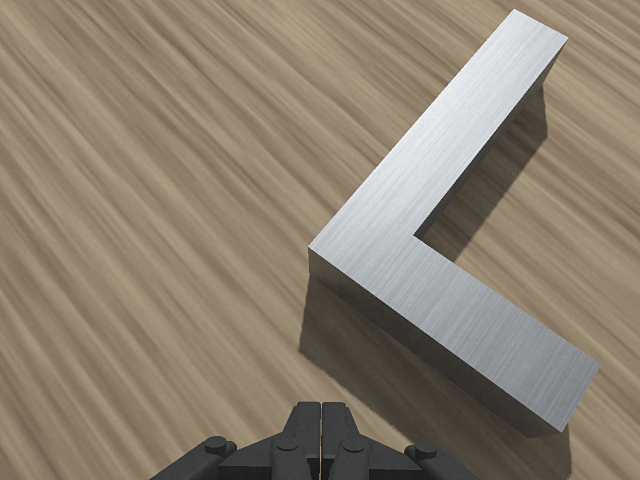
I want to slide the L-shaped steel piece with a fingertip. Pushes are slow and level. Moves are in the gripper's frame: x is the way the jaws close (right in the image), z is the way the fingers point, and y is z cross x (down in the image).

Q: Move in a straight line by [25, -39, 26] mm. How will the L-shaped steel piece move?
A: It slides along with almost no turn.

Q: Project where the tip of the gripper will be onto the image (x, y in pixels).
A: [411, 276]

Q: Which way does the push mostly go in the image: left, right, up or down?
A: up

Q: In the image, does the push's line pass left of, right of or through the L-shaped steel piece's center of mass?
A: Through it

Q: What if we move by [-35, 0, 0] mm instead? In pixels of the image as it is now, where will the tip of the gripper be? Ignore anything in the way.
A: [182, 446]
